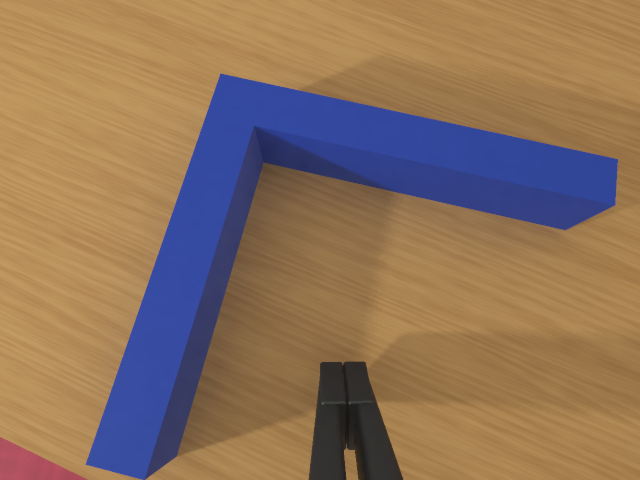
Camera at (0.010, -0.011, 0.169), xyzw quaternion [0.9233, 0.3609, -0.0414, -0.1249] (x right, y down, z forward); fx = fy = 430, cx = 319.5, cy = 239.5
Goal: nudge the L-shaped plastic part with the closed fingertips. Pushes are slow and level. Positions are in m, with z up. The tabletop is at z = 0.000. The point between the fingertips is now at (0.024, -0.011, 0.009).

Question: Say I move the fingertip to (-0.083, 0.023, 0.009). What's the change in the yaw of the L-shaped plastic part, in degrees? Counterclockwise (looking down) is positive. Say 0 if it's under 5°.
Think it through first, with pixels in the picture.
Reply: The push goes from (342, 383) to (204, 133).
In the picture, it goes mostly up.
The center of mass is at (313, 210). Projected to the push's height, it's at (313, 215).
The push's line passes left of the center of mass.
Pushing up, left of the center of mass, turns it clockwise.
Answer: -21
